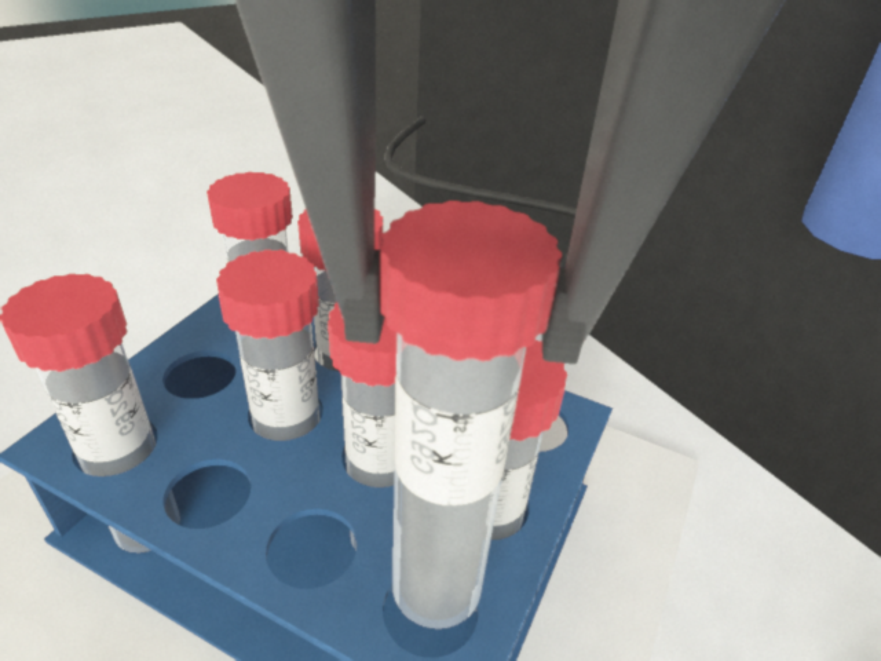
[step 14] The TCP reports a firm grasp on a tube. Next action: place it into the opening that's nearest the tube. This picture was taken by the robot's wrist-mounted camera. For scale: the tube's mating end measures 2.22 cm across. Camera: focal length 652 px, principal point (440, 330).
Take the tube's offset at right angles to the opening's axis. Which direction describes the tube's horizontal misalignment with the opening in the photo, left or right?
Right
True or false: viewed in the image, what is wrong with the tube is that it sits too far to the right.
True
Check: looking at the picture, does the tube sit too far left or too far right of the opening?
Too far right
